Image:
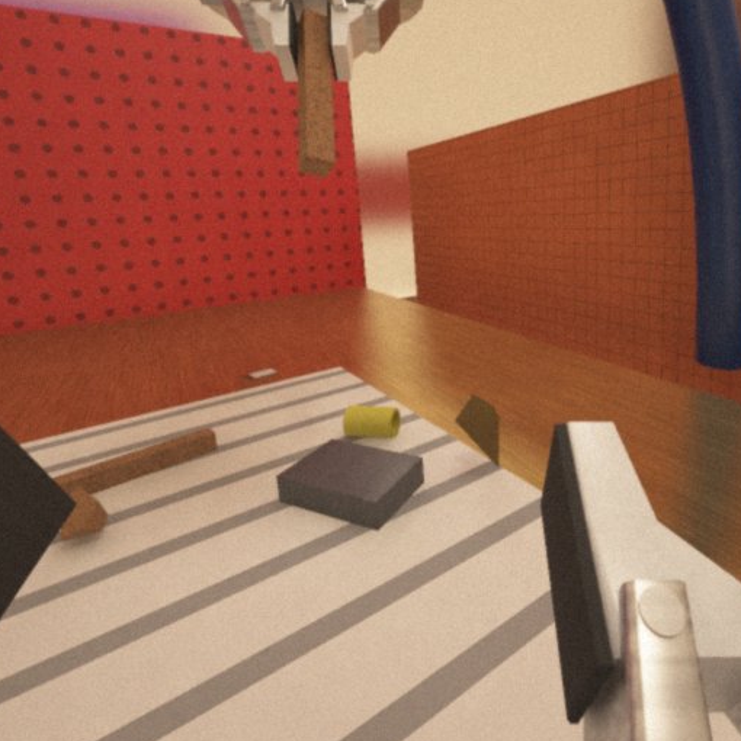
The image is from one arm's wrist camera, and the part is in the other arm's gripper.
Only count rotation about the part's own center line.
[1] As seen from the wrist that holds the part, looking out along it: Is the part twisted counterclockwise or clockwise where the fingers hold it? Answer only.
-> counterclockwise
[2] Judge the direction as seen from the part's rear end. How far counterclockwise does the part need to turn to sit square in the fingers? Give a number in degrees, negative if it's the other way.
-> -28
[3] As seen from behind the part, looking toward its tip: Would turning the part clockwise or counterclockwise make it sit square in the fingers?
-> clockwise
